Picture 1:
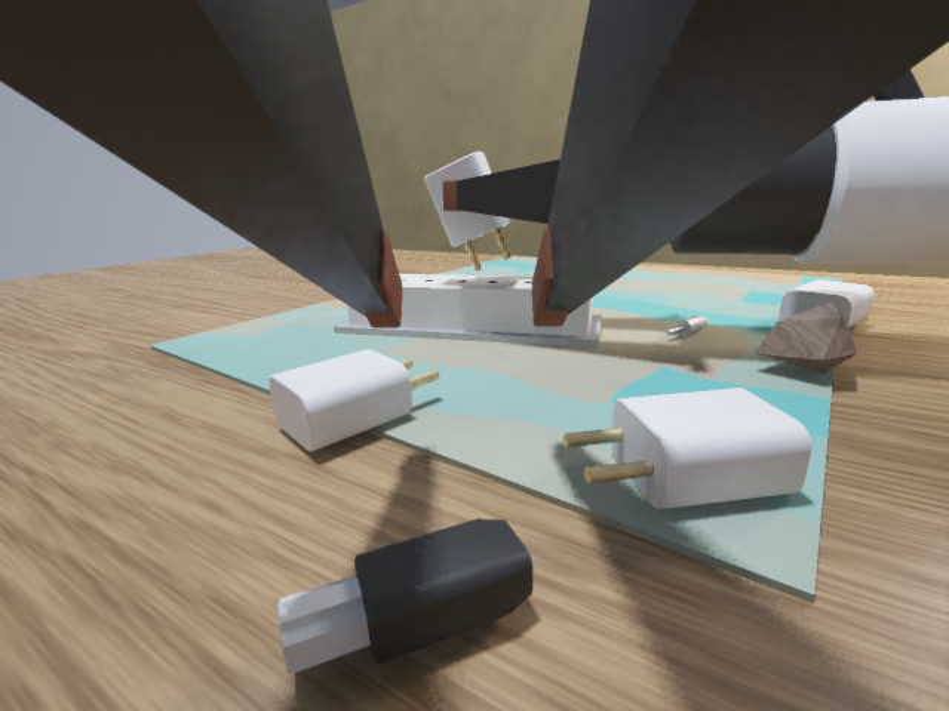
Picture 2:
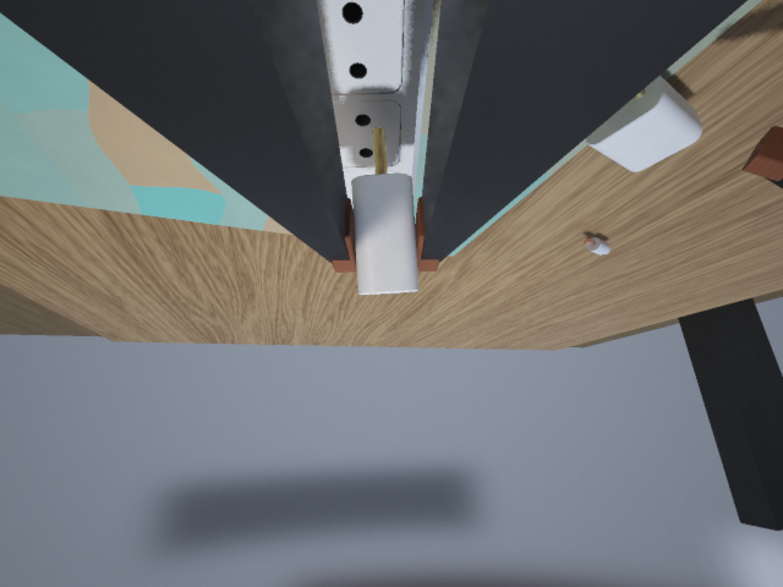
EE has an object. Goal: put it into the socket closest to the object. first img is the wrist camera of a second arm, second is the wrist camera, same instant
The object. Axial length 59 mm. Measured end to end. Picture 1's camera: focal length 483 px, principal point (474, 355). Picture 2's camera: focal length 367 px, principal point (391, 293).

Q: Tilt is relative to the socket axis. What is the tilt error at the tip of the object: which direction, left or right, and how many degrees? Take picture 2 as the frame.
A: Left, 2°

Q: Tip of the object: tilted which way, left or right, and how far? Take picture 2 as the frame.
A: 2° to the left

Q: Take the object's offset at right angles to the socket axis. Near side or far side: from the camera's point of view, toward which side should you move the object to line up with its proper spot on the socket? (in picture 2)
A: Far side

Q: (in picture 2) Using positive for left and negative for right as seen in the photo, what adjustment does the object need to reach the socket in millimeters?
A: +5.8 mm

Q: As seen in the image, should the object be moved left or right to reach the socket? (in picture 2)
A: Left

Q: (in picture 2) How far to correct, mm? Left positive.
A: 5.8 mm

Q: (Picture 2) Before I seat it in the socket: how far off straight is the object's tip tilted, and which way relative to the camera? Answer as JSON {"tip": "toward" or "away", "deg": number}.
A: {"tip": "toward", "deg": 21}
